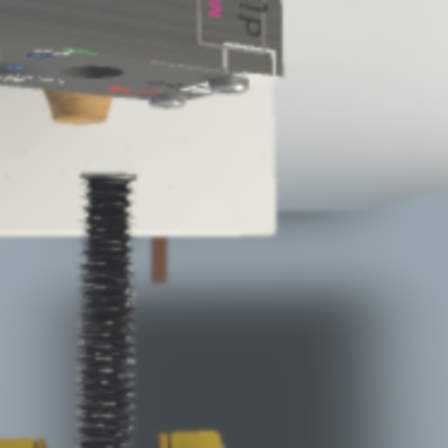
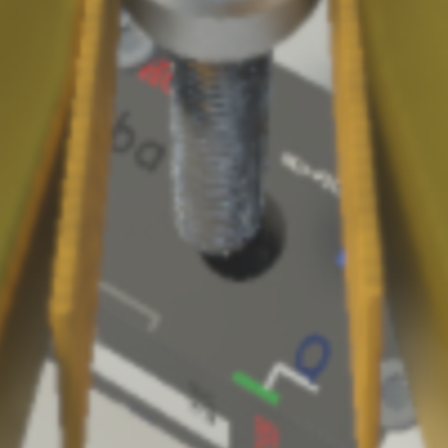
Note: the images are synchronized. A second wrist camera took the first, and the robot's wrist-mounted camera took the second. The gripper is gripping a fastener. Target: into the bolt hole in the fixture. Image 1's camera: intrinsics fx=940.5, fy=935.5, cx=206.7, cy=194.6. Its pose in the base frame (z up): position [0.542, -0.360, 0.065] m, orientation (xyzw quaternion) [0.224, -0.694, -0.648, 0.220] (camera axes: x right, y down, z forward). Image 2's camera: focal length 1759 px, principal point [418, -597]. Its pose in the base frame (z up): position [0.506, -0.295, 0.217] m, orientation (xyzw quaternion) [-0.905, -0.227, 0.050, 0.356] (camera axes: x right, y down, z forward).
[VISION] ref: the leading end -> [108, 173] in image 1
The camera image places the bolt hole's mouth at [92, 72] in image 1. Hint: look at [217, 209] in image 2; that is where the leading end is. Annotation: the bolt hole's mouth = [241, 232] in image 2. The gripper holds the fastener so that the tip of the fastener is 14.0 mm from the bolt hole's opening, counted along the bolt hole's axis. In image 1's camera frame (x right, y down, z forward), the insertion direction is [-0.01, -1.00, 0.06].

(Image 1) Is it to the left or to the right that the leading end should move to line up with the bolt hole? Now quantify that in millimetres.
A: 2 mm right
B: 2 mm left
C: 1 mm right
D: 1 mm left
B

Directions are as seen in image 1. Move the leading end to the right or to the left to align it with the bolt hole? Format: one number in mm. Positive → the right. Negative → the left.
-2

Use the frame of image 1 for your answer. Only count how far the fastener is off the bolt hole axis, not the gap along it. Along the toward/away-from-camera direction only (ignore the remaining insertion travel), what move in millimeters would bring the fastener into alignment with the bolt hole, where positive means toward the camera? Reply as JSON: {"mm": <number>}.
{"mm": -2}

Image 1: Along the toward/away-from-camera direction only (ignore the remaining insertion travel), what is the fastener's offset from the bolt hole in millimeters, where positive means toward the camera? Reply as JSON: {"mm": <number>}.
{"mm": 2}

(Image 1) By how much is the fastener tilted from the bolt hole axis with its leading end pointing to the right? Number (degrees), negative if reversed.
+1.2

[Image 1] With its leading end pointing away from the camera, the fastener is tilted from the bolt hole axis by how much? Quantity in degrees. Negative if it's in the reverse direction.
-3.2
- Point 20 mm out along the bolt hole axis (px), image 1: [93, 219]
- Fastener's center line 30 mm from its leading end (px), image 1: [105, 400]
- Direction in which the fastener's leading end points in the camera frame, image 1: [0.01, -1.00, 0.01]
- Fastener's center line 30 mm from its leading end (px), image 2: [220, 55]
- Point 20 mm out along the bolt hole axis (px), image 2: [240, 158]
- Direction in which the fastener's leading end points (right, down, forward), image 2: [-0.09, 0.71, 0.70]
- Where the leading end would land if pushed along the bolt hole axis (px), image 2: [219, 258]
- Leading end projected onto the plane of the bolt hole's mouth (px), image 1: [107, 69]

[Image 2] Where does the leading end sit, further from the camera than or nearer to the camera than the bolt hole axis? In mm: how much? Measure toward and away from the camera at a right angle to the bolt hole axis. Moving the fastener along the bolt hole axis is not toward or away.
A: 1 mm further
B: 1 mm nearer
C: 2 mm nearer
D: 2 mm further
C

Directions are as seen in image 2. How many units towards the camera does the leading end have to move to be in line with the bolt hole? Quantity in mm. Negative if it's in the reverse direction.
-2
